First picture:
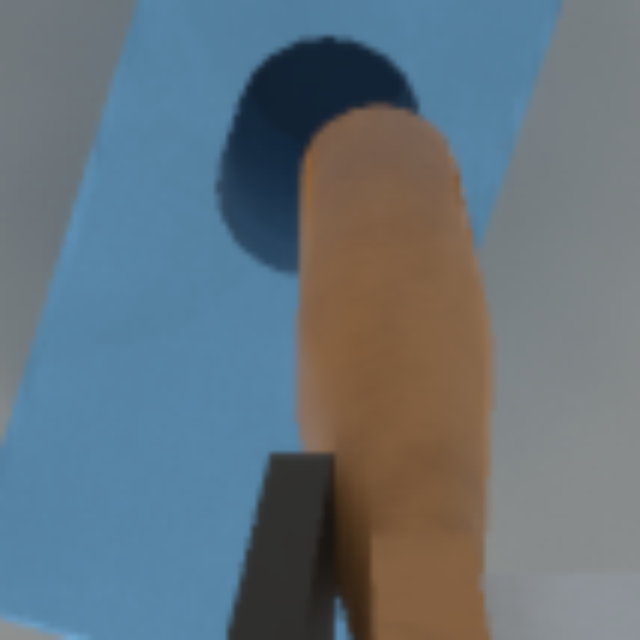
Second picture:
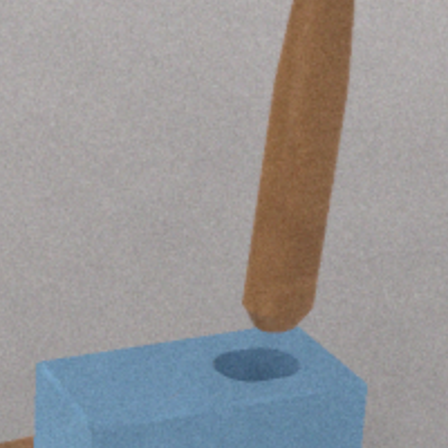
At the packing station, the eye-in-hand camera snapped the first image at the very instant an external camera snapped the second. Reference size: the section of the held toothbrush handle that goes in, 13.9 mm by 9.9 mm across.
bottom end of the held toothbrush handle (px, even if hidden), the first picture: (378, 204)
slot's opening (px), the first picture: (318, 158)
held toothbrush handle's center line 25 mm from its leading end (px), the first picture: (386, 294)
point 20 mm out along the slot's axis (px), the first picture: (308, 242)
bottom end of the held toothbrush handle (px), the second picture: (274, 324)
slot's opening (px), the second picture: (256, 364)
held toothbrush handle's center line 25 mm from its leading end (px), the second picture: (294, 192)
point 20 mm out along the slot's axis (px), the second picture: (264, 262)
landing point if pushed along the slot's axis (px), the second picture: (270, 373)
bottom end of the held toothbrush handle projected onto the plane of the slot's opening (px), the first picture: (380, 165)

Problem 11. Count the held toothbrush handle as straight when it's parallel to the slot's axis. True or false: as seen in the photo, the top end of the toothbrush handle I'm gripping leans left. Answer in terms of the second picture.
False

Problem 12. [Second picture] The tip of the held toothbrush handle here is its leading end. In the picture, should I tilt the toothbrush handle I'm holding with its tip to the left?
No

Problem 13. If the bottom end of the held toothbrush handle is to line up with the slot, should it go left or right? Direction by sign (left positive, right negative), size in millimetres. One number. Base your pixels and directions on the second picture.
3

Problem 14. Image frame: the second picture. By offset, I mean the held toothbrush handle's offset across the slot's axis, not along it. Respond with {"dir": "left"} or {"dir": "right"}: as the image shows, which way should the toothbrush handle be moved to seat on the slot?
{"dir": "left"}

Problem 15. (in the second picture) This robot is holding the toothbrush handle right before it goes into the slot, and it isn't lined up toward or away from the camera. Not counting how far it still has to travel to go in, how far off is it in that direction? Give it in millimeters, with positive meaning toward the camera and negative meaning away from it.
+3 mm

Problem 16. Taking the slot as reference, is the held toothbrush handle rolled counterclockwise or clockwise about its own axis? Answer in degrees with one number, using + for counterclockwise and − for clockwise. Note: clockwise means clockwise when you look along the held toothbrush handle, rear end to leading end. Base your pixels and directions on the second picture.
18

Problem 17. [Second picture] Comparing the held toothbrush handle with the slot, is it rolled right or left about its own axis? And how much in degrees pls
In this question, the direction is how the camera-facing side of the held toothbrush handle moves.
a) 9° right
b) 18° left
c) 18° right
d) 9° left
c

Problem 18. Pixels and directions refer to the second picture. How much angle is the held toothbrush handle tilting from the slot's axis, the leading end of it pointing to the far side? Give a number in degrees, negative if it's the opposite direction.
-2

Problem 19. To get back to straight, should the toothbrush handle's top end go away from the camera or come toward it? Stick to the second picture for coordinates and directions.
Toward

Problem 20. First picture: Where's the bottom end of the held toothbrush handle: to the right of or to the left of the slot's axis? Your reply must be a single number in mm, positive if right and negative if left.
4

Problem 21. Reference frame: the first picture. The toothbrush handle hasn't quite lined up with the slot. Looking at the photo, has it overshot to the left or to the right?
It has overshot to the right.

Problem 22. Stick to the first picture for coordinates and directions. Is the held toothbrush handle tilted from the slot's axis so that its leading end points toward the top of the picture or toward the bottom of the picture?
down

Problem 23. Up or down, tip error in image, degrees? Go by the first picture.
Down 4°
